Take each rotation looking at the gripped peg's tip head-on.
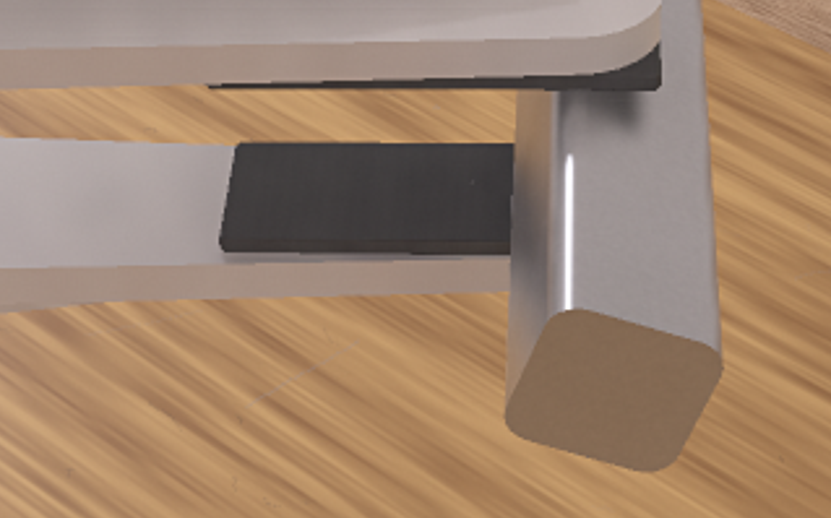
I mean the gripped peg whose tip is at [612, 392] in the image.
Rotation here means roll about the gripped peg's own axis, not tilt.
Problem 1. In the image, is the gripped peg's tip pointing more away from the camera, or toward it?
toward
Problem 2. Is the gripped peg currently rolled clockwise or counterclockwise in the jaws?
clockwise
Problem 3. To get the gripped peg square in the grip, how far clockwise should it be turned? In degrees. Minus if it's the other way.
-20
